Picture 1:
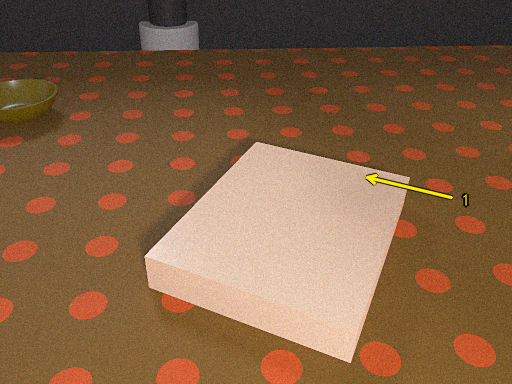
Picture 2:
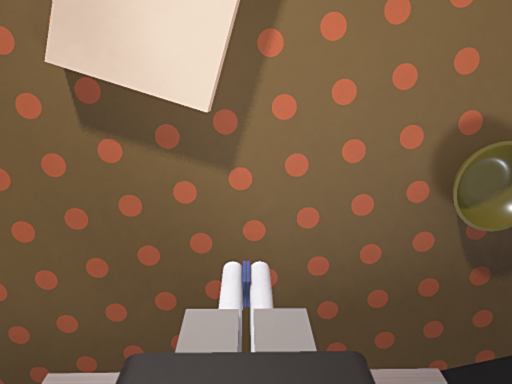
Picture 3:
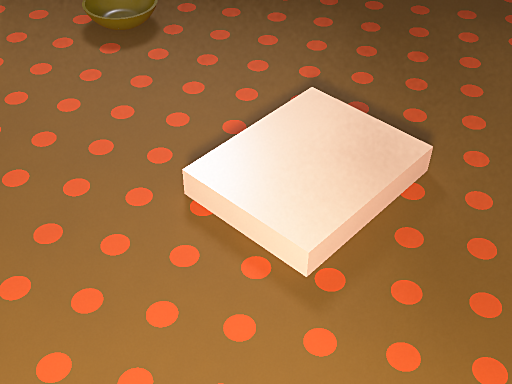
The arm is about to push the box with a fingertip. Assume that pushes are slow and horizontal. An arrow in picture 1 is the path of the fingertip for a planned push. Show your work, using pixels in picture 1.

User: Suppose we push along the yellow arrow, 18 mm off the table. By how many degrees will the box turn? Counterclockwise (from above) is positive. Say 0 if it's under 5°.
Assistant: Center of mass: [292, 226]
Path: [451, 197] to [367, 177]
Looking along the push, its line passes 76 mm right of the center of mass.
Pushing on the right turns it counterclockwise.
Answer: 17
